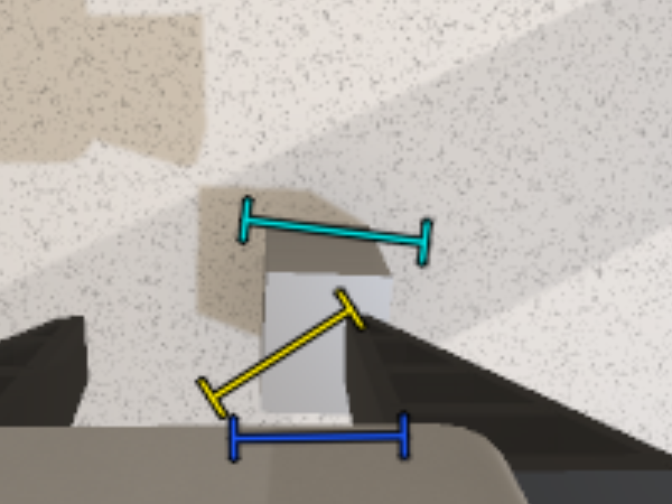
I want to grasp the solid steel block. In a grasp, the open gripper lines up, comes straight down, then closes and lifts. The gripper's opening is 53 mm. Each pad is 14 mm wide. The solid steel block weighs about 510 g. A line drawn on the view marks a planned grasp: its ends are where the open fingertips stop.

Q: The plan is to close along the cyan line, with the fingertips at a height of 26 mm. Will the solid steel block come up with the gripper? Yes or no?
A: Yes
